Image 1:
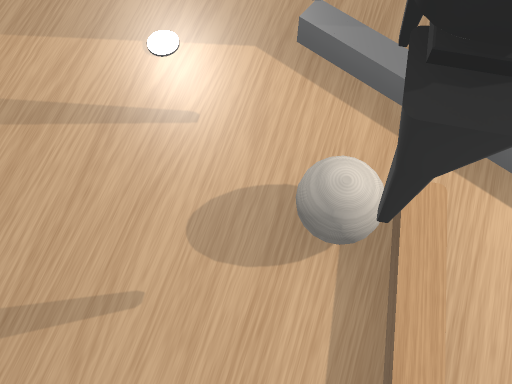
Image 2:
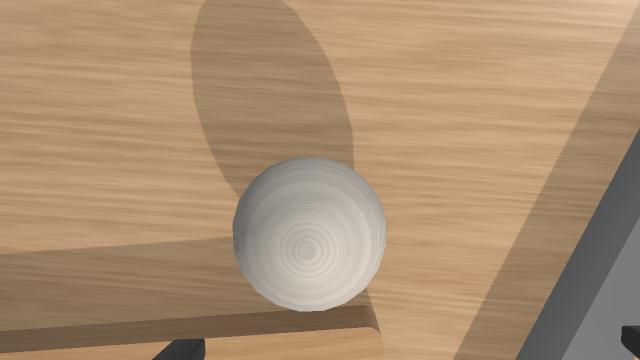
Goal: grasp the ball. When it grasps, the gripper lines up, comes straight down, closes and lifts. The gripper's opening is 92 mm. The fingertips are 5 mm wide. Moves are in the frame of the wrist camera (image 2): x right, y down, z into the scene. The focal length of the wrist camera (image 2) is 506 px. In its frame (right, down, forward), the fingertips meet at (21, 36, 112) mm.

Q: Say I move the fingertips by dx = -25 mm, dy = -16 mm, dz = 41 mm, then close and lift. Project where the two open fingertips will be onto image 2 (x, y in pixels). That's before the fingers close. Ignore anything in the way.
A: (154, 250) and (458, 240)

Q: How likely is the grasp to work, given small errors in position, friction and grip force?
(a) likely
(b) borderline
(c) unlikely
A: a
